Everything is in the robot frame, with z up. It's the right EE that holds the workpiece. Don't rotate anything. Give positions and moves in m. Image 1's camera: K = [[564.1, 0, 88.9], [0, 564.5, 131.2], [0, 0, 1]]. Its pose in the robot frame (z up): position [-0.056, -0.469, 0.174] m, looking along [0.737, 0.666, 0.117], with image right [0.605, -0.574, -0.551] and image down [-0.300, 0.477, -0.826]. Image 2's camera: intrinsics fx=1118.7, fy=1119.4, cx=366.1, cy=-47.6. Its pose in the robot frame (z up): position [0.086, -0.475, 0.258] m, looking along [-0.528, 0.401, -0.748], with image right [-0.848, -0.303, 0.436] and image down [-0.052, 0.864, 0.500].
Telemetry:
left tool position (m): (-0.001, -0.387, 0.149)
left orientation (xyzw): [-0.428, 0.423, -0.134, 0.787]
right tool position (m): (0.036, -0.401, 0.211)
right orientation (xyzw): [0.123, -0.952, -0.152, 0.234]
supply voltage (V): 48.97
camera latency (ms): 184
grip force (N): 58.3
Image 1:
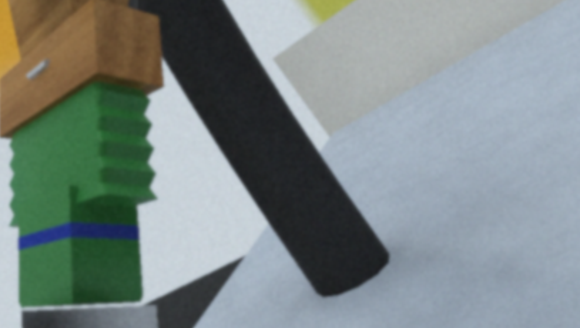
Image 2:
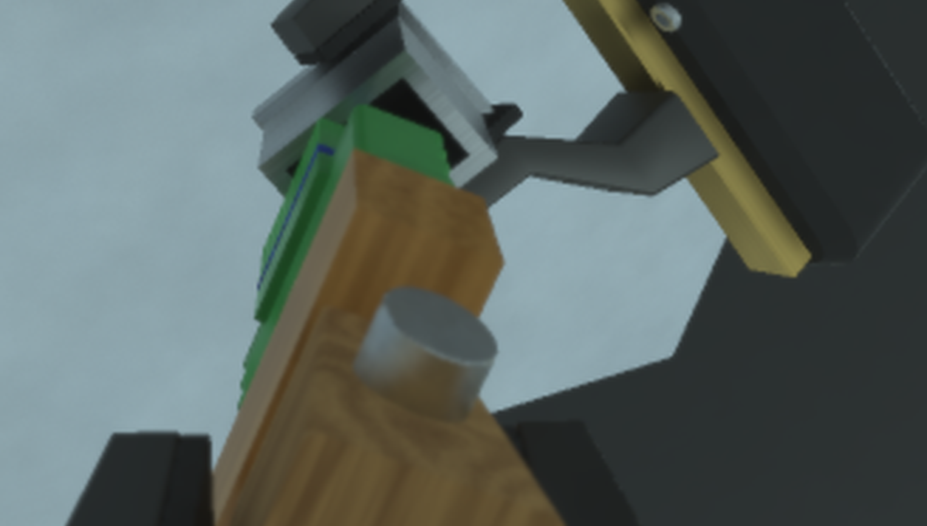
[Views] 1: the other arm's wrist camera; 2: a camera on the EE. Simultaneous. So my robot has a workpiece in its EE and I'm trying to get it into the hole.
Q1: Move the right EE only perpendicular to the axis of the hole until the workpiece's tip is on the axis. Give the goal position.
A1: (0.032, -0.407, 0.211)
